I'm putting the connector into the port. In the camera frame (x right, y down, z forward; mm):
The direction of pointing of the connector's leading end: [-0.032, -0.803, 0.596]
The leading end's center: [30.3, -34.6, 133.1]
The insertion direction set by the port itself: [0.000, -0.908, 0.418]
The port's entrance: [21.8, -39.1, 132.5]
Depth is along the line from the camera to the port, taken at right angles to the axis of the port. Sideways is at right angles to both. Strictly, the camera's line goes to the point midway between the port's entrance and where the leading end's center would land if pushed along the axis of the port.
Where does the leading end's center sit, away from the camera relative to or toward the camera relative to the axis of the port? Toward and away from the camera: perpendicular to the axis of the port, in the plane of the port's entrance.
away

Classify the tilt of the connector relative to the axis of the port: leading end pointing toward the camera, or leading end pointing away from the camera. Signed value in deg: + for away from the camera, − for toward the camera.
+11

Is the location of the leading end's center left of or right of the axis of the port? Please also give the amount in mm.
right, 7.6 mm

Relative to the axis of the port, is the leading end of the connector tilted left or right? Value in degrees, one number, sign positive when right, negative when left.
-5
